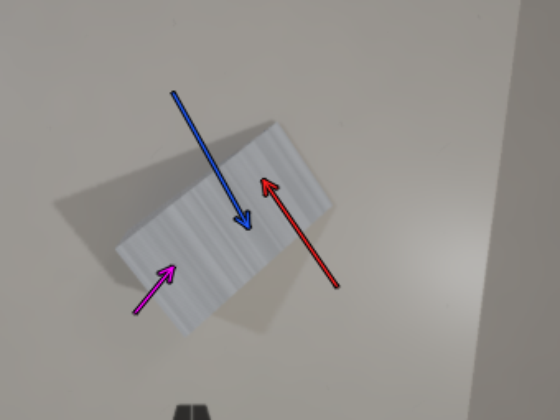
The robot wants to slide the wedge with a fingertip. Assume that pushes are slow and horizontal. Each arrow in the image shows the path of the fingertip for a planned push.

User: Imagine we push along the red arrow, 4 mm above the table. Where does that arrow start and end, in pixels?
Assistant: From [336, 286] to [263, 180]

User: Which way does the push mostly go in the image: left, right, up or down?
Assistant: up

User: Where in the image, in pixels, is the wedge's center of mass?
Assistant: [209, 237]

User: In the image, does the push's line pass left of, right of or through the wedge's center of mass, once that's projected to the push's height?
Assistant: Right of it

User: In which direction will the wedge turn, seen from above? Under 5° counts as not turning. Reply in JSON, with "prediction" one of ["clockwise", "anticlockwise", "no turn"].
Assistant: {"prediction": "anticlockwise"}
